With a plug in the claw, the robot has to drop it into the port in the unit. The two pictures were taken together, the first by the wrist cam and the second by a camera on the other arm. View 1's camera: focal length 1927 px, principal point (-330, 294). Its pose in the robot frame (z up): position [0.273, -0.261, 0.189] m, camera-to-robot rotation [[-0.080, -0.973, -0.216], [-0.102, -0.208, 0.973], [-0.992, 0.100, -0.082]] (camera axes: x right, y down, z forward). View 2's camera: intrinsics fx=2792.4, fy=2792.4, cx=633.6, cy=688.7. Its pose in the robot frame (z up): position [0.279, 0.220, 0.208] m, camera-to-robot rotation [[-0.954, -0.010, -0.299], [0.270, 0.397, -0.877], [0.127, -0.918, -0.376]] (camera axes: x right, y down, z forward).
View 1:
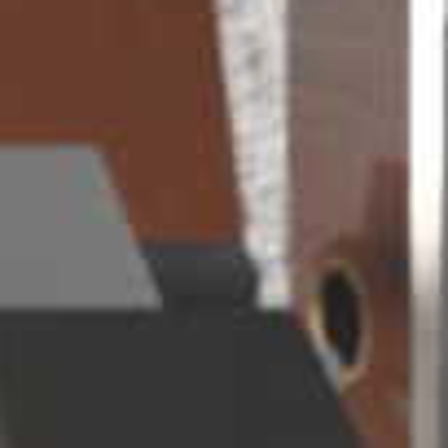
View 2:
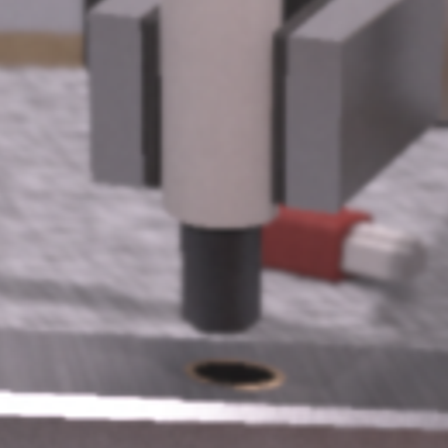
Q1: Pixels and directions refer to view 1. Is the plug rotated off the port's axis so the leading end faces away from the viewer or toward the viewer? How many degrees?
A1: Toward, 3°
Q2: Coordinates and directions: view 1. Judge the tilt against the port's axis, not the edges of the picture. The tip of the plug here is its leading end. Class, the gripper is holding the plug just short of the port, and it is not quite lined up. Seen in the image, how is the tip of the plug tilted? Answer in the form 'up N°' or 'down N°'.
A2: down 6°
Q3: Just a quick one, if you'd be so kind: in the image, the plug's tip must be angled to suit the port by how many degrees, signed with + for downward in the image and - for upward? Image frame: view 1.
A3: -6°
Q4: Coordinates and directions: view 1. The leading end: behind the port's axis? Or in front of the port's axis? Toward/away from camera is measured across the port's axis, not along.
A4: Behind
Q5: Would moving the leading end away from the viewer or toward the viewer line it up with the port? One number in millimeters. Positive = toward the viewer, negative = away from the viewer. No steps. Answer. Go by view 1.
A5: 3.6
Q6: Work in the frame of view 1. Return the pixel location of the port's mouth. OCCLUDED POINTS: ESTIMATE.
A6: (340, 319)
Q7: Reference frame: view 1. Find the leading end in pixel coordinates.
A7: (250, 288)
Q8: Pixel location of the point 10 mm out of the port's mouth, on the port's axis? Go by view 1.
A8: (236, 329)
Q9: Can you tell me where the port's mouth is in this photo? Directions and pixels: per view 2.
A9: (234, 373)
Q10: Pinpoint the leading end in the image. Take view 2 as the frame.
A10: (221, 326)
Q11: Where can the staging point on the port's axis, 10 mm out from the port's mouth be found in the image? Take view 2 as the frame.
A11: (241, 290)
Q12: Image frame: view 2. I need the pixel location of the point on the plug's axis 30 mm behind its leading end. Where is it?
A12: (221, 68)
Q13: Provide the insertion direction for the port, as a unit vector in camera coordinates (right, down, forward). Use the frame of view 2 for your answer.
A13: [-0.13, 0.92, 0.38]
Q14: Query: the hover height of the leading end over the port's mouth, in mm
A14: 6.9 mm
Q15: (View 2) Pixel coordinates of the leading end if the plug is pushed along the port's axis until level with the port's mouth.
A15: (216, 384)
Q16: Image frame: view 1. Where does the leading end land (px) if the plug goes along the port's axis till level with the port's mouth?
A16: (320, 281)
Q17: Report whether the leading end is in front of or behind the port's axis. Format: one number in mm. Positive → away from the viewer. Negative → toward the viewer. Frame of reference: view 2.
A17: -4.8
